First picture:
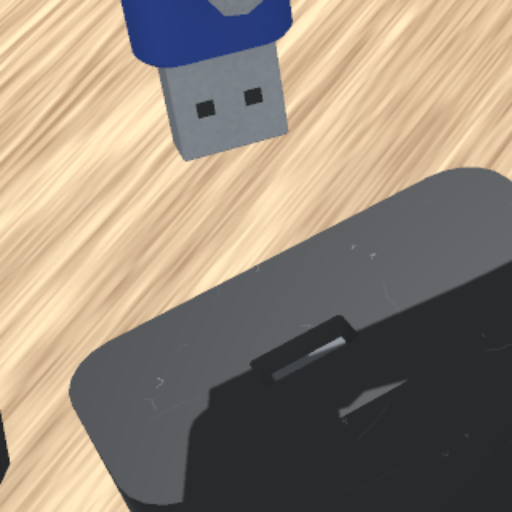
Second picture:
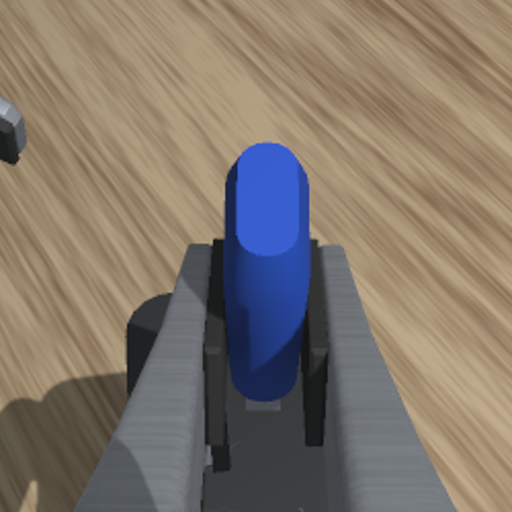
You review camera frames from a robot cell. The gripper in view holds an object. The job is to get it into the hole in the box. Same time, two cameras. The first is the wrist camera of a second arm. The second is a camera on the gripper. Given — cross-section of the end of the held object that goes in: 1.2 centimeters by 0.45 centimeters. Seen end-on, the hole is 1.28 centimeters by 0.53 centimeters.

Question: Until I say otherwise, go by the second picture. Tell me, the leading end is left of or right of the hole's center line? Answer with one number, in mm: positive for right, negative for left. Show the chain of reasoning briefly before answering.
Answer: Leading end at x=263, y=367, hole at x=210, y=433
Gap along the axis ≈ 25.6 mm
Pushed straight in, it lands at x=261, y=440
Its miss has a component of 50.2 px right
Scale that way ≈ 6.37 px/mm
Offset = 50.2 / 6.37 = 7.9 mm
So: +7.9
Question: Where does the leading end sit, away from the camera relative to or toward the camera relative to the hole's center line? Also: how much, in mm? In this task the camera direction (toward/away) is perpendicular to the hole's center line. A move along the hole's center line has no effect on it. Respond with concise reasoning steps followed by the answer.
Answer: The second picture: leading end at x=263, y=367, hole at x=210, y=433
The first picture: leading end at x=231, y=138, hole at x=304, y=349
Let g be the gap along the axis, d the offset away from the second picture's camera, and s the offset to the right in the second picture
s ≈ 7.9 mm
In the second picture it looks 8.0 mm out along the axis: 0.39 g + 0.92 d - 0.06 s = 8.0
In the first picture it looks 24.4 mm out along the axis: 0.74 g - 0.12 d + 0.66 s = 24.4
Solving: g = 25.7 mm, d = -1.7 mm
So: 1.7 mm toward
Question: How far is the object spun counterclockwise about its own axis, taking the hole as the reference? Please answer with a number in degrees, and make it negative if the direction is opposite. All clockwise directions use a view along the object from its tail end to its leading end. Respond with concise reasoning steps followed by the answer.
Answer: Across its leading end, its midline runs from x=246, y=367 to x=280, y=368
Matched to the hole, that would run from x=246, y=369 to x=279, y=366
So it's rolled about 7° clockwise
So: -7
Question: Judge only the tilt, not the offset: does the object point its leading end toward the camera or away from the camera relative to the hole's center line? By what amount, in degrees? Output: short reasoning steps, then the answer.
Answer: If it were straight, the object would be seen about 26° from end-on
It's seen about 18° from end-on
Its tail end leans 26 - 18 = 8° toward the camera, so its leading end points away from the camera
So: 8 deg away
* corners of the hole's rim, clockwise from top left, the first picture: x=247, y=362, x=340, y=313, x=360, y=336, x=266, y=387
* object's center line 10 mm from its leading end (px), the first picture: x=216, y=56
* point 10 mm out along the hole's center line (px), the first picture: x=282, y=287
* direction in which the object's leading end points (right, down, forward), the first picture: [0.05, 0.73, 0.68]
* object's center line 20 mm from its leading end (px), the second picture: x=264, y=312
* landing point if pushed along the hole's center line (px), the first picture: x=290, y=308
